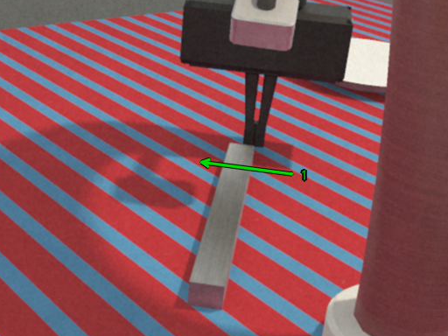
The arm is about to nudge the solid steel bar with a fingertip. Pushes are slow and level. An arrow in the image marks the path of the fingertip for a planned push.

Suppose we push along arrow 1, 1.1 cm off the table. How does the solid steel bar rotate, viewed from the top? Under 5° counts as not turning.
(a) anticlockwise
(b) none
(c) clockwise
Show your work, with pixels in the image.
The push goes from (291, 174) to (201, 162).
In the image, it goes mostly left.
The center of mass is at (226, 212).
The push's line passes above the center of mass.
Pushing left, above the center of mass, turns it counterclockwise.
Answer: a
